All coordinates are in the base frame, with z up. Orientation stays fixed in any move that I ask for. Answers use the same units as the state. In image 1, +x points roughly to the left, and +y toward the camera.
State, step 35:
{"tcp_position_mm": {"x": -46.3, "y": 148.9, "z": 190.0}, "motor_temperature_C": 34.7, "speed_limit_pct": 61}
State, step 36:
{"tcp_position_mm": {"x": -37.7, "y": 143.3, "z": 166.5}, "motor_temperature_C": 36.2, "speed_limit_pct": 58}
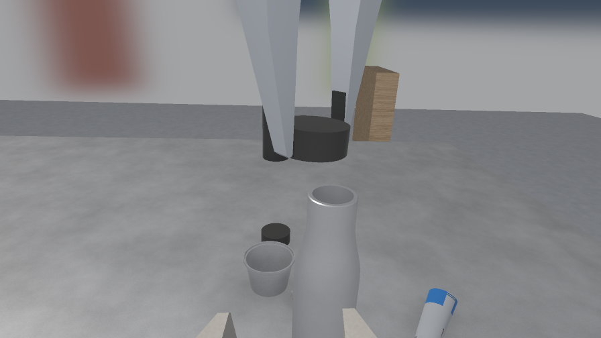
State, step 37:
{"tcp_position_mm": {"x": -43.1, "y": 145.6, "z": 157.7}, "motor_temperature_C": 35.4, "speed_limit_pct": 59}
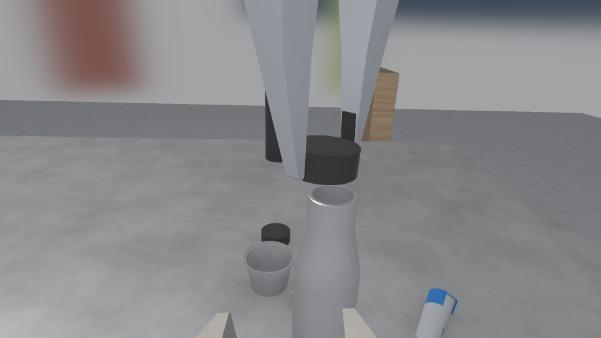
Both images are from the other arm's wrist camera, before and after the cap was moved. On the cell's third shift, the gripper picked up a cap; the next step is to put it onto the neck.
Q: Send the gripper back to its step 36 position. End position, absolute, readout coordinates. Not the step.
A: {"x": -37.7, "y": 143.3, "z": 166.5}

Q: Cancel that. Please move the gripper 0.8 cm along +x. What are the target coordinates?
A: {"x": -35.1, "y": 145.6, "z": 157.7}
